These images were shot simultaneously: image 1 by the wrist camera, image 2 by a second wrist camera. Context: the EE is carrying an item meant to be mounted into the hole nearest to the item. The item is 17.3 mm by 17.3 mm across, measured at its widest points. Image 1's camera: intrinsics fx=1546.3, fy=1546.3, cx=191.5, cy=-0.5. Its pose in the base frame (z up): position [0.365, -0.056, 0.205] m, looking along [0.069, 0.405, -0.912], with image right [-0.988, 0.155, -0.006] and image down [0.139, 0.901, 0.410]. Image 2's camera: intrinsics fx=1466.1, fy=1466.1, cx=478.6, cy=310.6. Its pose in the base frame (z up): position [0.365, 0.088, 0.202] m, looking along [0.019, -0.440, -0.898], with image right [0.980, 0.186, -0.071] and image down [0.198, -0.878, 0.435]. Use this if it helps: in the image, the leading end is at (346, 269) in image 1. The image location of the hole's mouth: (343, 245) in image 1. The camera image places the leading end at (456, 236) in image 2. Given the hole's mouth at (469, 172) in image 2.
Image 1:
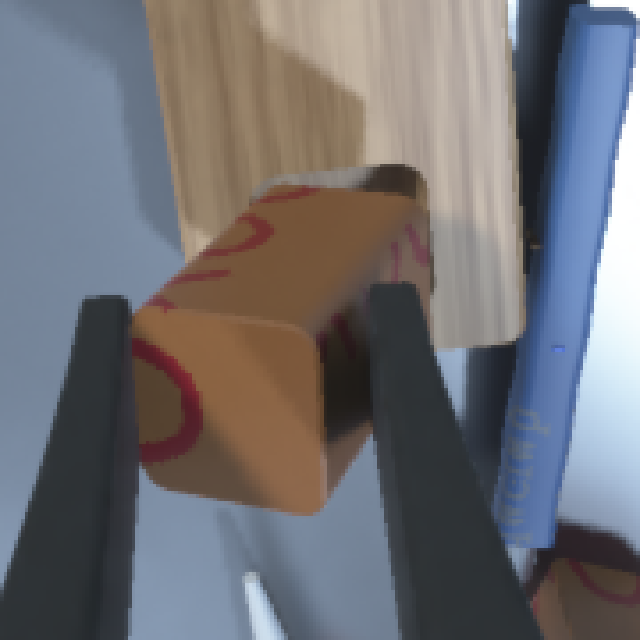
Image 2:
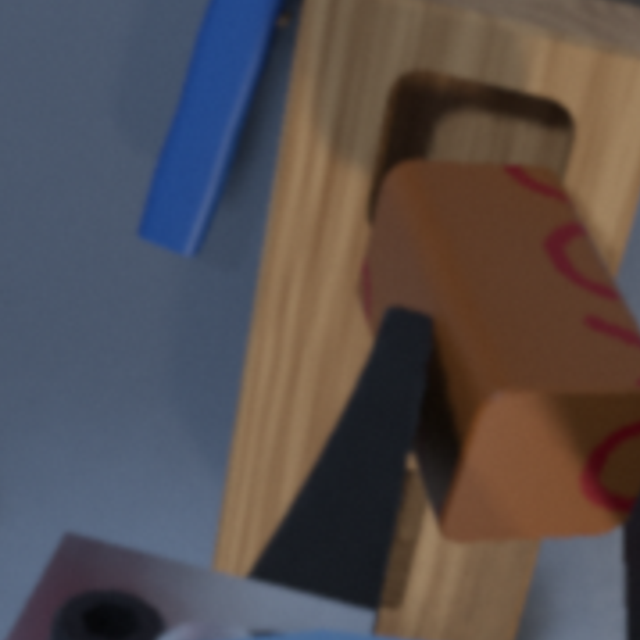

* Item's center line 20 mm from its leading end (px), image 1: (271, 357)
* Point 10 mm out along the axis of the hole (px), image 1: (351, 300)
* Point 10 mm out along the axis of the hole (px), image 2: (460, 210)
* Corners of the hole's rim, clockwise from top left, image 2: (394, 61), (584, 105), (539, 277), (360, 236)
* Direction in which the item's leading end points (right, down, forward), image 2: [-0.28, -0.65, 0.71]
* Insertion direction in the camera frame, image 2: [0.07, -0.43, 0.90]
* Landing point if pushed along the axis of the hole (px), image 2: (464, 201)
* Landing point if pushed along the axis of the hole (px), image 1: (339, 220)
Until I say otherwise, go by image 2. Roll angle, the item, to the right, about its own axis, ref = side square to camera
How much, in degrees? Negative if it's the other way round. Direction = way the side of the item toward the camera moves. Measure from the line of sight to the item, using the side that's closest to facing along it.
33
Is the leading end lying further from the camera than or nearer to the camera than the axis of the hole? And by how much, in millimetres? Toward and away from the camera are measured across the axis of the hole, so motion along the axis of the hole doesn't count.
3 mm further
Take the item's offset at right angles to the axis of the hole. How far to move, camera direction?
3 mm toward the camera.
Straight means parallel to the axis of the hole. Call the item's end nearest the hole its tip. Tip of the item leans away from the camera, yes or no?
No
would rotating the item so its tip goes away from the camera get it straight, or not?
yes
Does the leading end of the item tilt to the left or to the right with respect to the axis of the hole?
Left
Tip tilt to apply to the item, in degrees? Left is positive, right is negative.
-23°
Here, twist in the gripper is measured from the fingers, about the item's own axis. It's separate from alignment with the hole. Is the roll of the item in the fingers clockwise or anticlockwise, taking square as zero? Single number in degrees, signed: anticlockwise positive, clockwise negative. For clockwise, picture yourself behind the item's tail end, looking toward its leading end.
0
